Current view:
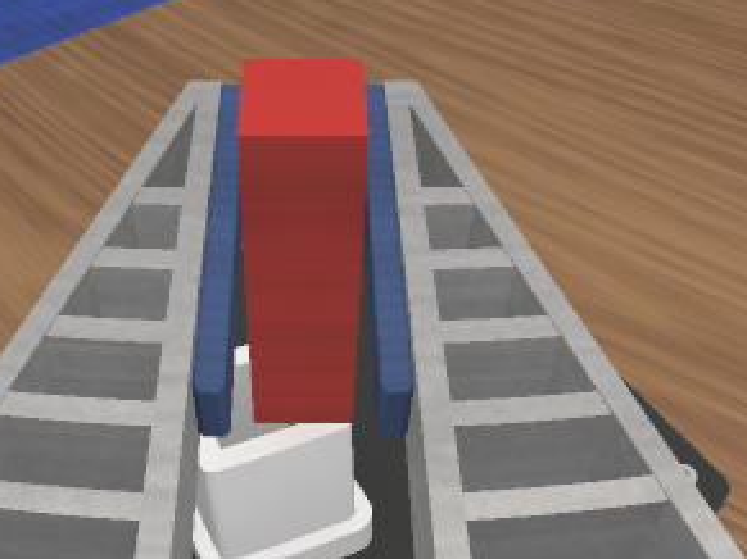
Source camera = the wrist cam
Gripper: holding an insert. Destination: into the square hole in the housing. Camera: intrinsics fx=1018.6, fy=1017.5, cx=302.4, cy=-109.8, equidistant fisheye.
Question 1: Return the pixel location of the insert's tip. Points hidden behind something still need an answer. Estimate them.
(302, 385)
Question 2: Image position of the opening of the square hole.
(252, 398)
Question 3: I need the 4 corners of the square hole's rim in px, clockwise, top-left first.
(187, 380), (280, 351), (320, 416), (221, 449)
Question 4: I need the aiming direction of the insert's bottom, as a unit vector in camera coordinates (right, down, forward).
[0.00, 0.89, 0.45]
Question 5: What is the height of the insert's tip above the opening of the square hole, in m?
0.0049
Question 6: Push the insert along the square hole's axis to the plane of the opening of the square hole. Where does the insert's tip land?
(305, 415)
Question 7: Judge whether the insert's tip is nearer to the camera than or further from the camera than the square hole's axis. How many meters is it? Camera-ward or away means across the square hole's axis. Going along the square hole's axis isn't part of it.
0.0033 m nearer
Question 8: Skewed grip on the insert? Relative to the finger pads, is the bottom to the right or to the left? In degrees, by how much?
0°
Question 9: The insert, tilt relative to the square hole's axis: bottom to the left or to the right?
left
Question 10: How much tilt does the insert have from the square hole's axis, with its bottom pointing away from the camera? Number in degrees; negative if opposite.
8
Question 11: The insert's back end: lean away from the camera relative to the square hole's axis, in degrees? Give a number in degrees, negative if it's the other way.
-8
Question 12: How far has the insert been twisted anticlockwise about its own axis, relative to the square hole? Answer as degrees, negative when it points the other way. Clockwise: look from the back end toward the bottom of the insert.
-23
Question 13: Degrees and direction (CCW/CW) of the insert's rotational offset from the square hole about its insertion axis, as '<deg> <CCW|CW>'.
23 CW
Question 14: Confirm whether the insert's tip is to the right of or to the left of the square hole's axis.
right
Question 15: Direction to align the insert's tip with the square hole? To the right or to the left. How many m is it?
0.0055 m left
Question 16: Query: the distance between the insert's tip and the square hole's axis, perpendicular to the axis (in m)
0.0064
